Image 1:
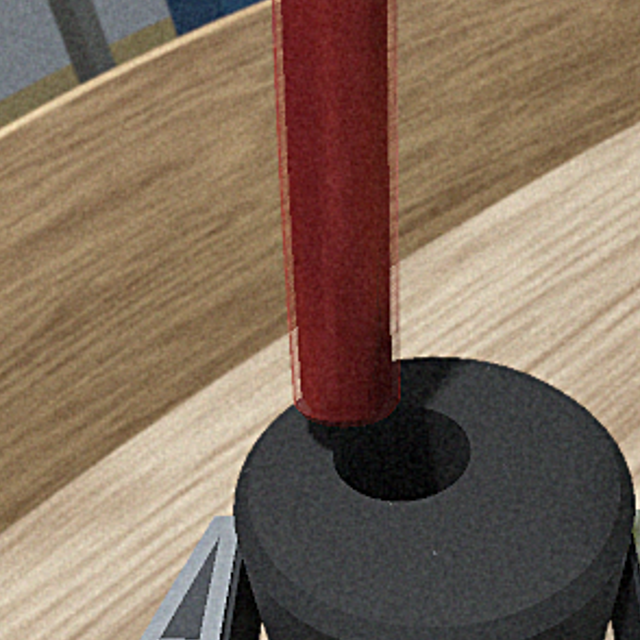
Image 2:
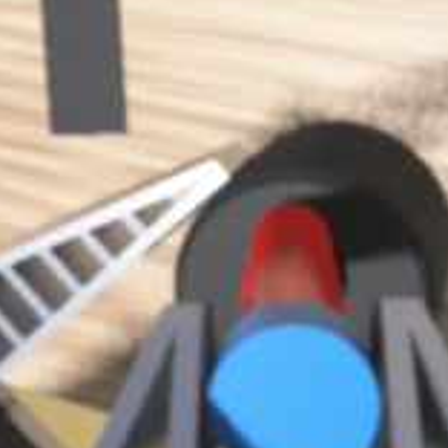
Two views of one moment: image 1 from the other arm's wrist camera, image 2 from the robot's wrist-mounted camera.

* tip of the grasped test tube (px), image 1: (347, 405)
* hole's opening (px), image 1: (401, 450)
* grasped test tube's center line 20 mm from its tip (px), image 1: (340, 230)
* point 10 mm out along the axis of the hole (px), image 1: (397, 380)
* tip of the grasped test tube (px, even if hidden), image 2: (290, 240)
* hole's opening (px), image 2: (301, 277)
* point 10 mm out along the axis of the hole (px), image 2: (287, 299)
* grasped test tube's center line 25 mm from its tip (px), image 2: (291, 272)
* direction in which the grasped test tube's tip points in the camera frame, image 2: [0.02, -0.21, 0.98]
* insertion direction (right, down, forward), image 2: [0.23, -0.35, 0.91]
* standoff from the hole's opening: 3.3 mm
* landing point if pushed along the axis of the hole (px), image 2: (295, 233)
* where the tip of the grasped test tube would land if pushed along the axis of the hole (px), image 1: (349, 427)

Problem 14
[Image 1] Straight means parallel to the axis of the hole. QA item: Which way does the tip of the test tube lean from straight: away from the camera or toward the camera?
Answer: The tip leans 14° toward the camera.

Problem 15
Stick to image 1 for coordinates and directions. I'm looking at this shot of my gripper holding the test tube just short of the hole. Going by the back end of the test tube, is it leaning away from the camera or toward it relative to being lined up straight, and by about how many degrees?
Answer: Away from the camera, 14°

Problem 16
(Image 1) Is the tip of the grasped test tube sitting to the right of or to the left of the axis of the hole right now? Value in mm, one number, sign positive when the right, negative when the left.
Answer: -5.6

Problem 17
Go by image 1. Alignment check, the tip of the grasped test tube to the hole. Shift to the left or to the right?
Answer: right

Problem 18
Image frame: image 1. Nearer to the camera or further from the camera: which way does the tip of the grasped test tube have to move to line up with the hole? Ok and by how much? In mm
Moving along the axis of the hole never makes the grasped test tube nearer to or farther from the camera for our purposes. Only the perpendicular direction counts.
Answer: 4.7 mm nearer

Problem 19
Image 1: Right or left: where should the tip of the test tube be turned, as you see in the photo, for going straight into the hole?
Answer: right

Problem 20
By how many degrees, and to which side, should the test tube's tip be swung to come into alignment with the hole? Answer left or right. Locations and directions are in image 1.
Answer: 3 degrees, right
